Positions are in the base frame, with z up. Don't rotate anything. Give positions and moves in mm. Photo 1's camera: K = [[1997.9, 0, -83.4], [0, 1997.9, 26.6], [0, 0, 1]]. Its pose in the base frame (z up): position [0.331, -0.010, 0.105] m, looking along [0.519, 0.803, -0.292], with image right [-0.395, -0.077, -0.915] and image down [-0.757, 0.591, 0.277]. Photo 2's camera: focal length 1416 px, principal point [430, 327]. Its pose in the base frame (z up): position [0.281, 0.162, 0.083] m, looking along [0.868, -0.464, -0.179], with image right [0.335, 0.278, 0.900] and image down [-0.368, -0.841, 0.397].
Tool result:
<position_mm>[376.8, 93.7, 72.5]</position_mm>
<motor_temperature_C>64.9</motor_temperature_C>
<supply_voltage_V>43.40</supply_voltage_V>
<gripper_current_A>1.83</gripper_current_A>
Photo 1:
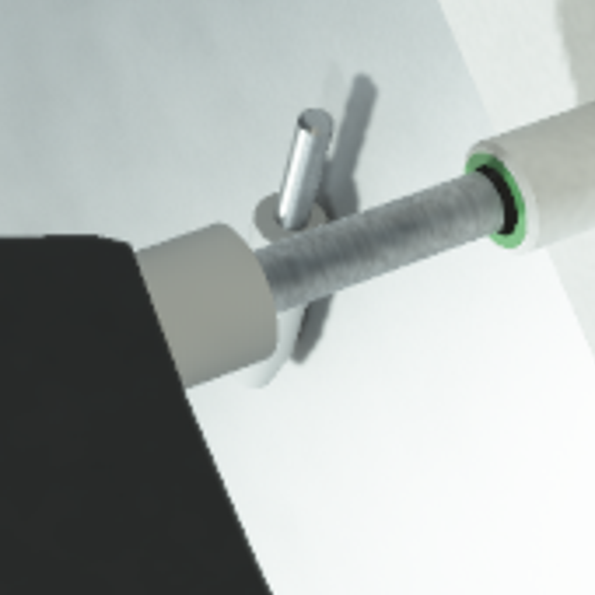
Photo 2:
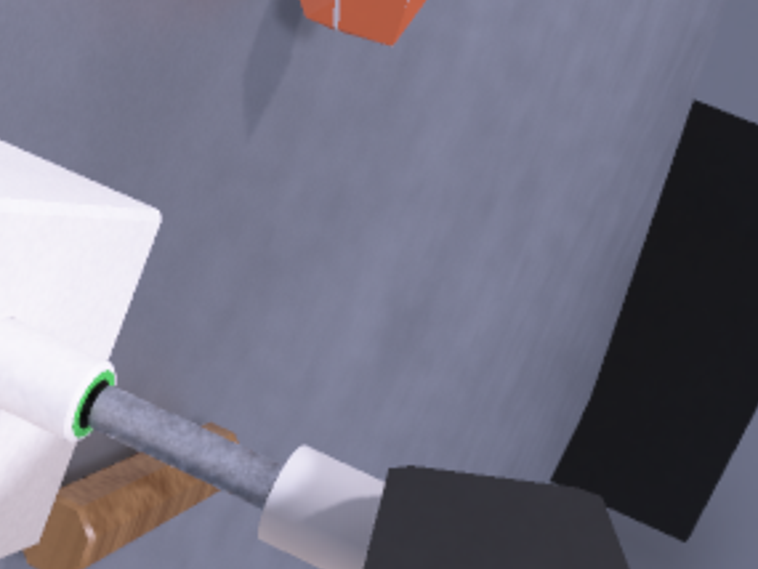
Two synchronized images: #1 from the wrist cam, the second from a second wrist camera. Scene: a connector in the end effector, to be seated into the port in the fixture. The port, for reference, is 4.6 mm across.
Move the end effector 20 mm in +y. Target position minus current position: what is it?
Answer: [0.0, 20.0, 0.0]

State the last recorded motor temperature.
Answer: 64.9 C

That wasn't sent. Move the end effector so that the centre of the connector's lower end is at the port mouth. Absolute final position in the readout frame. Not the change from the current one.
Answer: [376.7, 93.7, 72.3]
